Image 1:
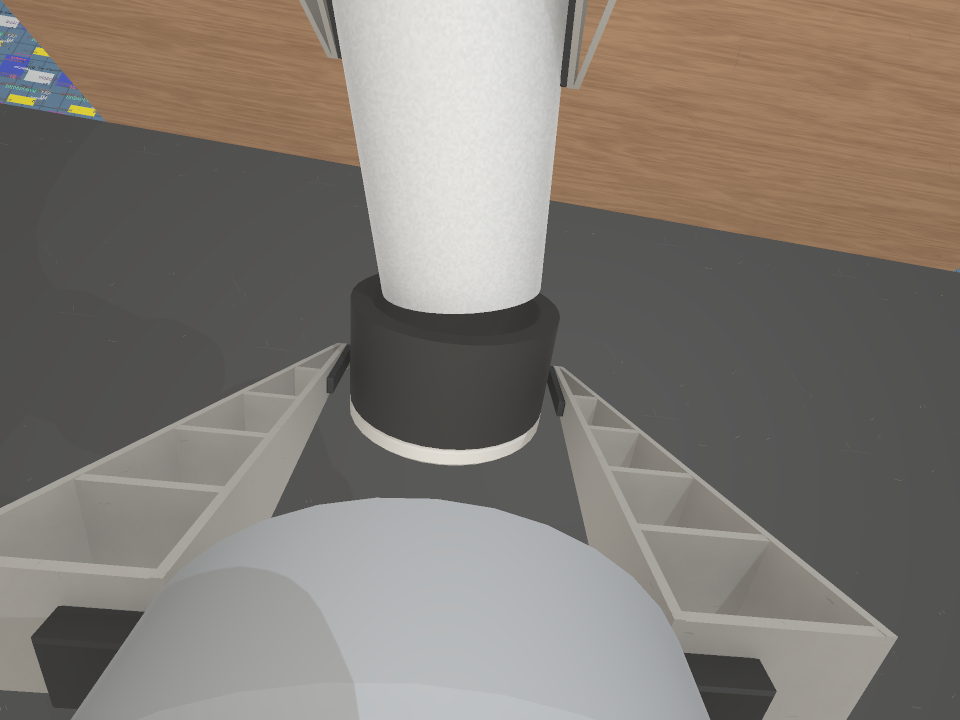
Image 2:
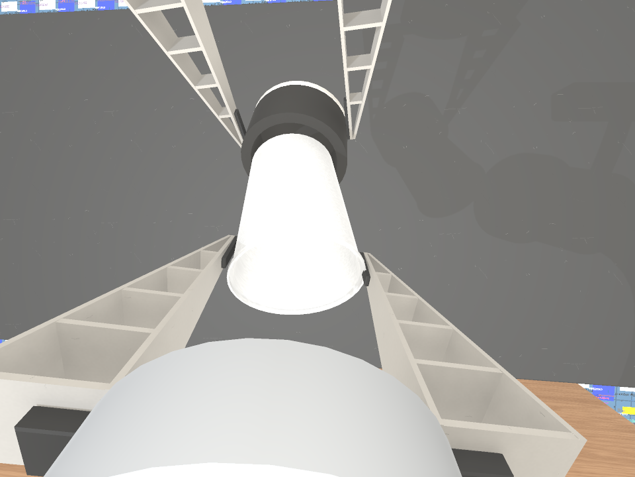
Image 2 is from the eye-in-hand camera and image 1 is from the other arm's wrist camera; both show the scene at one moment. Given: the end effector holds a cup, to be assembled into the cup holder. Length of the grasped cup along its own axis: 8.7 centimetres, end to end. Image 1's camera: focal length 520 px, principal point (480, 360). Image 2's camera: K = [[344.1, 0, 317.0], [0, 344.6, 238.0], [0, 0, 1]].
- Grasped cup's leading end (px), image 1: (461, 287)
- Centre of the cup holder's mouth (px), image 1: (457, 300)
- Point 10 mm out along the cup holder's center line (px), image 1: (460, 271)
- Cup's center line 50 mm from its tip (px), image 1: (456, 124)
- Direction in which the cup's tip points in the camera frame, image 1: [0.02, 0.91, 0.42]
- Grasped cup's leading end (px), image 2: (292, 169)
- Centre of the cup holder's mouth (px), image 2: (294, 162)
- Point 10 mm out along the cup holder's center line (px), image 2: (292, 171)
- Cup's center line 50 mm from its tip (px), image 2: (295, 225)
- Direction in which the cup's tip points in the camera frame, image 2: [-0.08, -0.75, 0.65]
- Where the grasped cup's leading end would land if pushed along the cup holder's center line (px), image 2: (293, 165)
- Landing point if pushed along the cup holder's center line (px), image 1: (460, 297)

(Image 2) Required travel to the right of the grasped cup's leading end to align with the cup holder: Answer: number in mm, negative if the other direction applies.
0.1

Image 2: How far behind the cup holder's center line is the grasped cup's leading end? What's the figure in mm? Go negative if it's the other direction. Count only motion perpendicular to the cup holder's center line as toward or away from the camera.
2.9

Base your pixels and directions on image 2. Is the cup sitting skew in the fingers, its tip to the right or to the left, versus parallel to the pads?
Left
